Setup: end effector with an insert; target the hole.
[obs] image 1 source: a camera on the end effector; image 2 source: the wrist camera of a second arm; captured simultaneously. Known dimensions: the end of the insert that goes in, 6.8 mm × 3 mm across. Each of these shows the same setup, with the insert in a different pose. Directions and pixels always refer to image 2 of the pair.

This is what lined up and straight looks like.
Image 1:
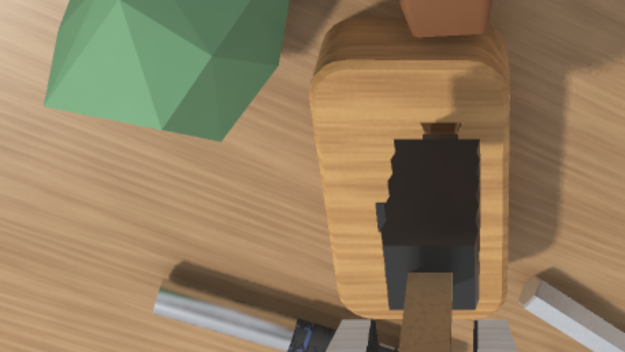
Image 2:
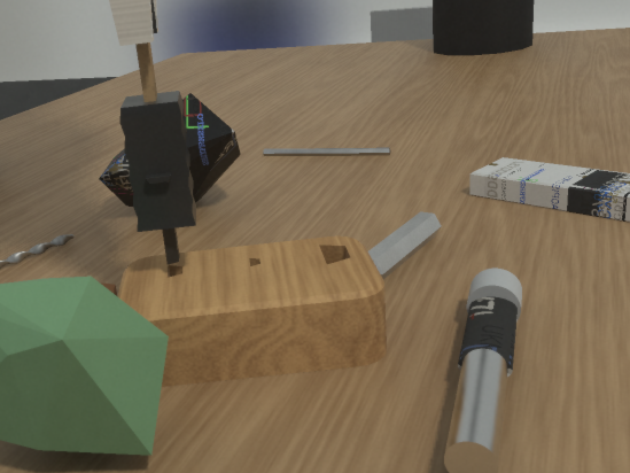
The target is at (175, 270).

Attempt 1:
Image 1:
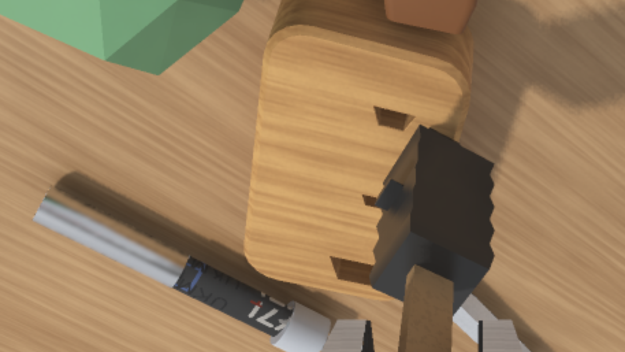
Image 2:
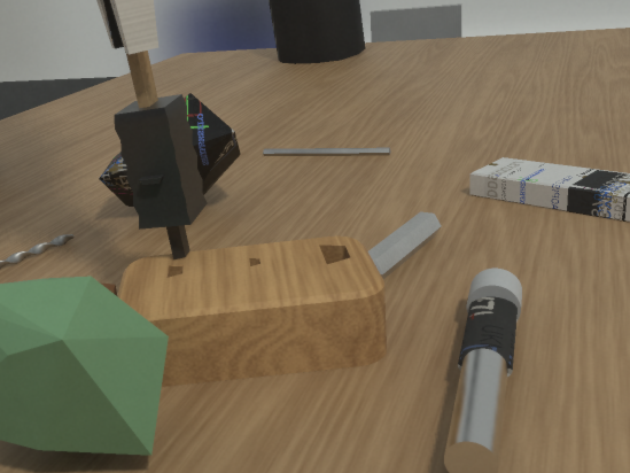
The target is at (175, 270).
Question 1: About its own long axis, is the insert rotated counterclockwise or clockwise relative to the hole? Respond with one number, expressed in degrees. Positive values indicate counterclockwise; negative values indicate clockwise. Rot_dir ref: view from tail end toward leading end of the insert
-16
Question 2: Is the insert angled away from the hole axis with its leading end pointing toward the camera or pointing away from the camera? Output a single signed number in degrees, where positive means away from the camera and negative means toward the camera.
0
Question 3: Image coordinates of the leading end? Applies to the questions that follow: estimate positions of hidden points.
(182, 254)

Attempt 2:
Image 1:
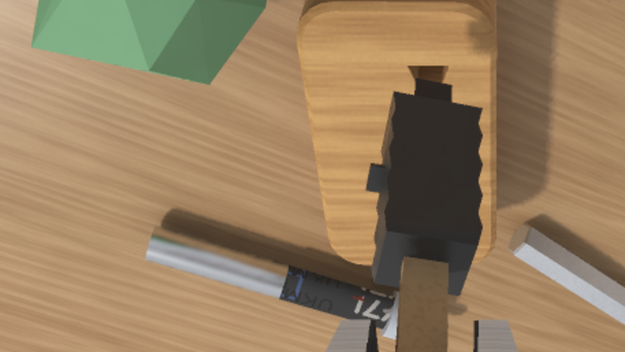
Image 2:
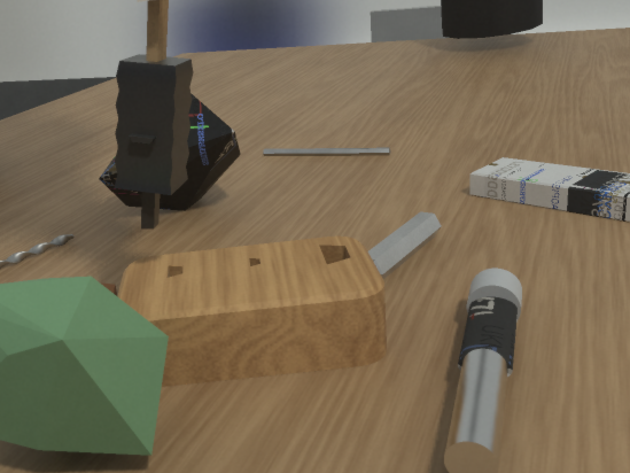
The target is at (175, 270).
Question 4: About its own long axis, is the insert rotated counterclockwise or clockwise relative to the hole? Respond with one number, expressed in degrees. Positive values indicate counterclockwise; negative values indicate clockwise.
-14
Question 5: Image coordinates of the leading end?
(150, 225)
